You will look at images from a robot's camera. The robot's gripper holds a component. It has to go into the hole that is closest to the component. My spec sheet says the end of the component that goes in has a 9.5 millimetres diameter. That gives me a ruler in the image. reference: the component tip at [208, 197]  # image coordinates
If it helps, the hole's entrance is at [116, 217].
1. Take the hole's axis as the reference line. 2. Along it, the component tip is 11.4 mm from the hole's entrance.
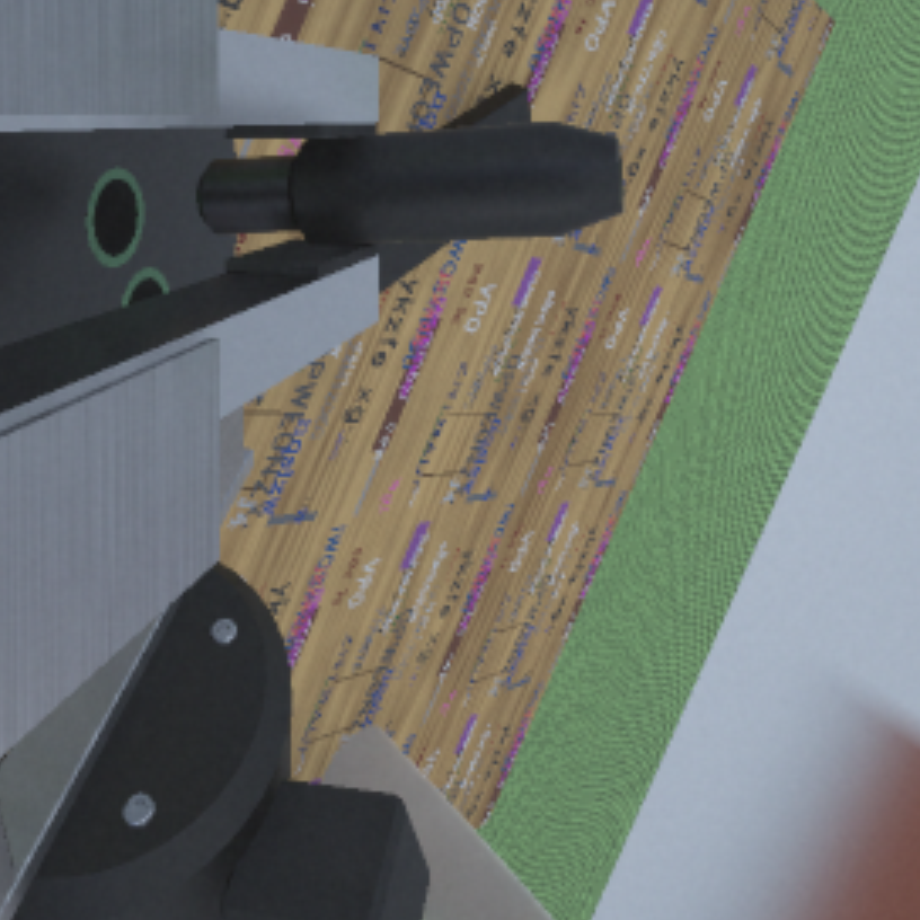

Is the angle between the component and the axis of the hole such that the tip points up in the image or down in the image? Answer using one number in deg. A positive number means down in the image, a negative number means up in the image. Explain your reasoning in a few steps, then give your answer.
Tip at [208, 197]
50 mm back along its center line: [612, 175]
If it were straight, that would be at [612, 208]
The difference has a component of 33.3 px up in the image
At about 8.93 px/mm, that's 33.3 / 8.93 = 3.7 mm
Its tail end leans asin(3.7 / 50) = 4° that way, so its tip points down in the image
Answer: +4
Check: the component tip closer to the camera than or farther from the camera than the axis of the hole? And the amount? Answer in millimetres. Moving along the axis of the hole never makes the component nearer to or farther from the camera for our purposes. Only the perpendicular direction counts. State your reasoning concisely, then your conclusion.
Tip at [208, 197], hole at [116, 217]
Gap along the axis ≈ 11.4 mm
Pushed straight in, it lands at [130, 195]
Its miss has a component of 12.5 px farther from the camera
Scale that way ≈ 4.42 px/mm
Offset = 12.5 / 4.42 = 2.8 mm
Answer: Farther, 2.8 mm
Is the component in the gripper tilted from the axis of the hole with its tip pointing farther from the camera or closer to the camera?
Closer
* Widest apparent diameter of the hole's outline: 78 px
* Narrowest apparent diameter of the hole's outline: 44 px
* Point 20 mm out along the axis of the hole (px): [260, 222]
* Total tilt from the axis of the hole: 5°
